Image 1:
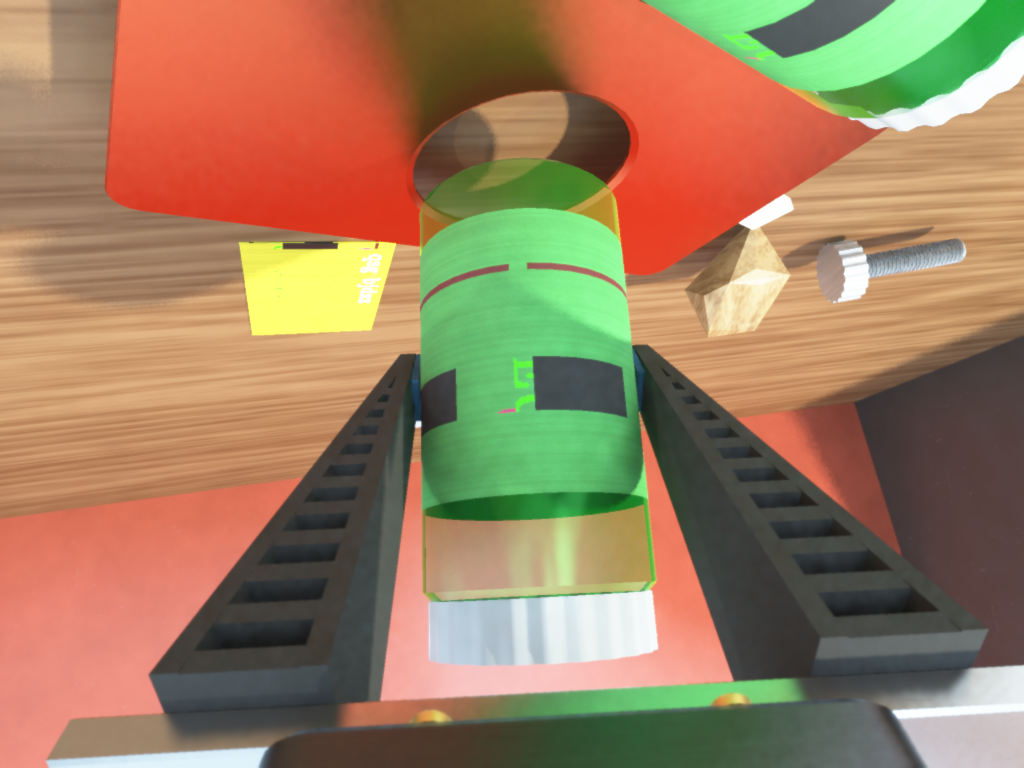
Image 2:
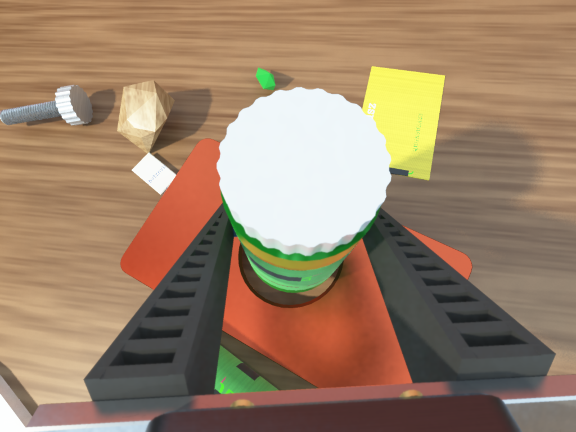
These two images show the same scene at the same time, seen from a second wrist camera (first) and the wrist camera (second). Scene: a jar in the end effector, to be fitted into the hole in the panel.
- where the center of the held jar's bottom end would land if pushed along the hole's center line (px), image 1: (511,177)
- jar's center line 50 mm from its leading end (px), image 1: (527,388)
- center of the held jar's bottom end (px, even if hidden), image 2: (293,246)
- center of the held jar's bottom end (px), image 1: (518,213)
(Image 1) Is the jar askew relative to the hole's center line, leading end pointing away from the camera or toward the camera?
away
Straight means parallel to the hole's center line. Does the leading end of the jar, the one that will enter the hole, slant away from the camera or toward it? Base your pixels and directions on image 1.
away
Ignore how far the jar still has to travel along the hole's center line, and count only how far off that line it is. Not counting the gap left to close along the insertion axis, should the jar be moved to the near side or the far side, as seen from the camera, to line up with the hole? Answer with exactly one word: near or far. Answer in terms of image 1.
near
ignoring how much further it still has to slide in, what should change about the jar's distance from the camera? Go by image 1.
make it closer
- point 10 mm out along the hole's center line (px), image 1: (529,204)
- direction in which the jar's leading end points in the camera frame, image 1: [-0.05, -0.96, 0.29]
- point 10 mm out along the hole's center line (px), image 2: (288,249)
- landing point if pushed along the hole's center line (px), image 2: (295,250)
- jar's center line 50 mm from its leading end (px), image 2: (297,221)
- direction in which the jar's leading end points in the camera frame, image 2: [-0.02, 0.29, 0.96]
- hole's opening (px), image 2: (290,253)
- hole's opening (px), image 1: (523,172)
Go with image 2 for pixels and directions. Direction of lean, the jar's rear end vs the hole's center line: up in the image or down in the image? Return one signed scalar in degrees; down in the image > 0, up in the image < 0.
+1.5
